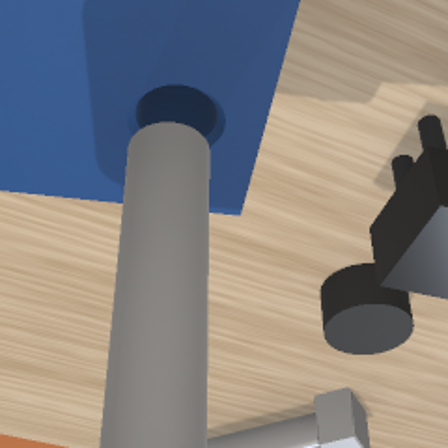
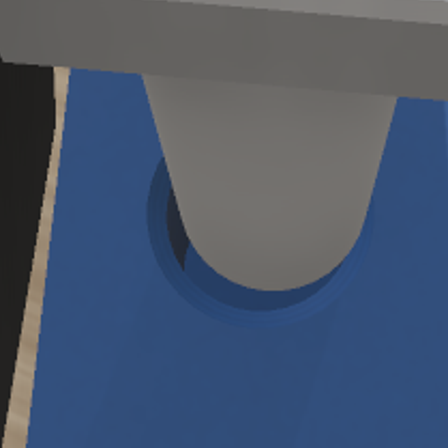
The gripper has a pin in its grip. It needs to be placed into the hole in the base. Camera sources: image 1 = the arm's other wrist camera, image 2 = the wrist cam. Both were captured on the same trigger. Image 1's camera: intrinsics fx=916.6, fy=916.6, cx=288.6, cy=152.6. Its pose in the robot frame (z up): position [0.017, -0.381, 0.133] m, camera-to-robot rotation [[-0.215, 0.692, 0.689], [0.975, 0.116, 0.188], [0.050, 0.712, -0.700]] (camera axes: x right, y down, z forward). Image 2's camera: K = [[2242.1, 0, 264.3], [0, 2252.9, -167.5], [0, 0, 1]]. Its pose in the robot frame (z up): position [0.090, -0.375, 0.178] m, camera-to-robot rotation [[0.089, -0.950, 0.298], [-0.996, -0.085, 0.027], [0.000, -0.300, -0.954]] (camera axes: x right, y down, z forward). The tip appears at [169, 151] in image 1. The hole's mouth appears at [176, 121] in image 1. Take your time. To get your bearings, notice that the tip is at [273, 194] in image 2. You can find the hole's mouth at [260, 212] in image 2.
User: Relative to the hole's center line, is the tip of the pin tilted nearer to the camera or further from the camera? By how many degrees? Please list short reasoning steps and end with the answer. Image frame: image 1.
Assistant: If it were straight, the pin would be seen about 45° from end-on
It's seen about 46° from end-on
Its tail end leans 46 - 45 = 1° further from the camera, so its tip points nearer to the camera
=> 1° nearer
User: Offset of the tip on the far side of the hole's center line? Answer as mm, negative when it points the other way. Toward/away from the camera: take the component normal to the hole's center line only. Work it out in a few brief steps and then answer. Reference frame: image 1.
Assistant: Tip at [169, 151], hole at [176, 121]
Gap along the axis ≈ 6.1 mm
Pushed straight in, it lands at [170, 121]
Its miss has a component of 1.1 px further from the camera
Scale that way ≈ 4.93 px/mm
Offset = 1.1 / 4.93 = 0.2 mm
=> 0.2
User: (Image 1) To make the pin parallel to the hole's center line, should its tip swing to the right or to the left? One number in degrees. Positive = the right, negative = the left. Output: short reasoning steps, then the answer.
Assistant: Tip at [169, 151]
30 mm back along its center line: [159, 330]
If it were straight, that would be at [158, 329]
The difference has a component of 1.1 px to the right
At about 8.44 px/mm, that's 1.1 / 8.44 = 0.1 mm
Its tail end leans asin(0.1 / 30) = 0° that way
=> 0
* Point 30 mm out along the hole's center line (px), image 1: [167, 287]
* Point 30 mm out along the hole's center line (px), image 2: [259, 129]
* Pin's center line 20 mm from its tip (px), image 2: [273, 136]
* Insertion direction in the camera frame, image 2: [0.00, 0.30, 0.95]
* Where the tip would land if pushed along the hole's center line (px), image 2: [272, 208]
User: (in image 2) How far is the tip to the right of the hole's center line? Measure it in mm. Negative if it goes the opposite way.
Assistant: 0.8
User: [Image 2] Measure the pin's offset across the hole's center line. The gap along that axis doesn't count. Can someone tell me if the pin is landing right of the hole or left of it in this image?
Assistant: It's landing right of it.
